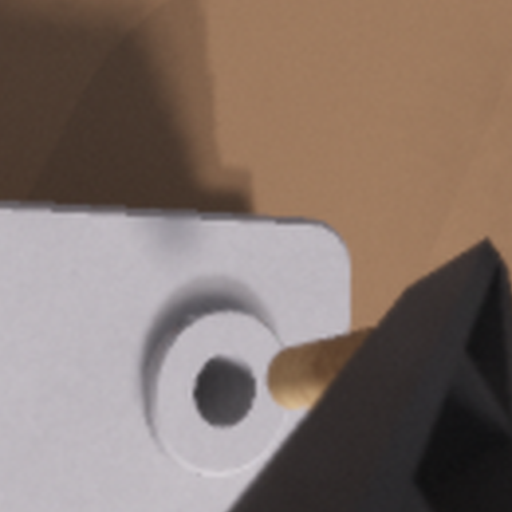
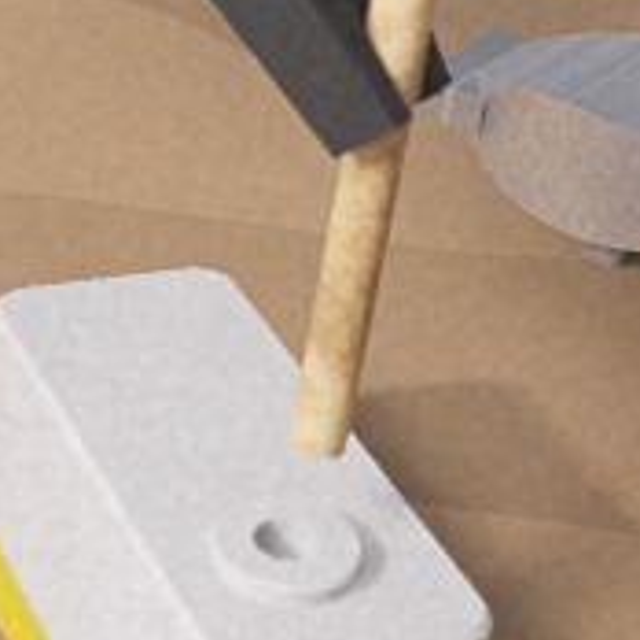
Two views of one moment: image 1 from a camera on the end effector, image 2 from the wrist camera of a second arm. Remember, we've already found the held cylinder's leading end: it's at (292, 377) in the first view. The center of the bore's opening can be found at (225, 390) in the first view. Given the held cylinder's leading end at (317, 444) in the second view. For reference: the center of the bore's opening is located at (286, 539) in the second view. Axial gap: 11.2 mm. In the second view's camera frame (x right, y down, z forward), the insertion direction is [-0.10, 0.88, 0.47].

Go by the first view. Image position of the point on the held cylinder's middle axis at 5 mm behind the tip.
(317, 372)
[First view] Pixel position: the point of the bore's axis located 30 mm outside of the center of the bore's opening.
(392, 386)
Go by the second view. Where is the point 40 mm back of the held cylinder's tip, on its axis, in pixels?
(399, 25)
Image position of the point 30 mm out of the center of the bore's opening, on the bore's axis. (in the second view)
(331, 255)
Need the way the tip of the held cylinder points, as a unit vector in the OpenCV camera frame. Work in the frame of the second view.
[-0.14, 0.90, 0.40]
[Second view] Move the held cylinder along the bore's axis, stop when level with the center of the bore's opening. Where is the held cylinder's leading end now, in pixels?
(301, 546)
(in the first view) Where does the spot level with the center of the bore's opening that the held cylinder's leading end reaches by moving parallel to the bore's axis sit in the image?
(237, 379)
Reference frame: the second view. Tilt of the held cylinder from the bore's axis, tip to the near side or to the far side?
near side
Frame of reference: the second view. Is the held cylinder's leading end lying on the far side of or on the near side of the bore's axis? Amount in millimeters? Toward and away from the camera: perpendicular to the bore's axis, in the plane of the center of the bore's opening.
near side, 0.5 mm
